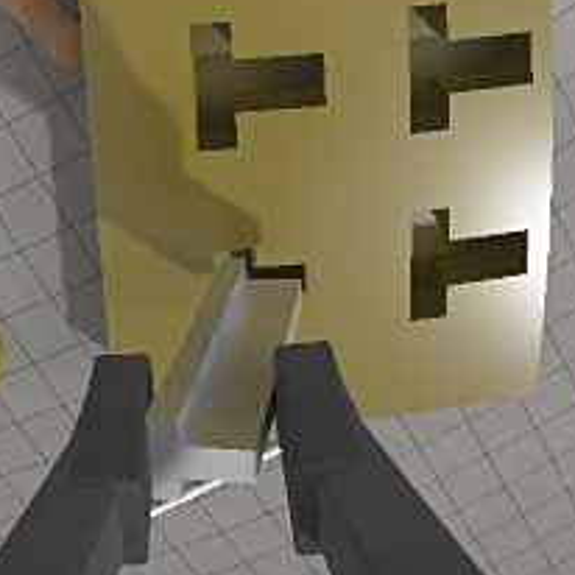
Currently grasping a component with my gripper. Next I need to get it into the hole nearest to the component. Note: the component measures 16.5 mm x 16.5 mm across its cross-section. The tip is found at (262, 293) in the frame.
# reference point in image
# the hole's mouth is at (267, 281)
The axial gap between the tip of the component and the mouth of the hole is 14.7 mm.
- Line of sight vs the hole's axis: 26.0 deg
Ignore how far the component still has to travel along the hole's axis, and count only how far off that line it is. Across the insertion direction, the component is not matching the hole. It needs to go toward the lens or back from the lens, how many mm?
Back from the lens, 4.5 mm.
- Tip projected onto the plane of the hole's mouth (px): (260, 265)
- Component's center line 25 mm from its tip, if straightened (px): (267, 350)
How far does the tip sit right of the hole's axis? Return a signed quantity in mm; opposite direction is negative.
-1.3
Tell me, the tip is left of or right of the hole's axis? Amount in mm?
1.3 mm left
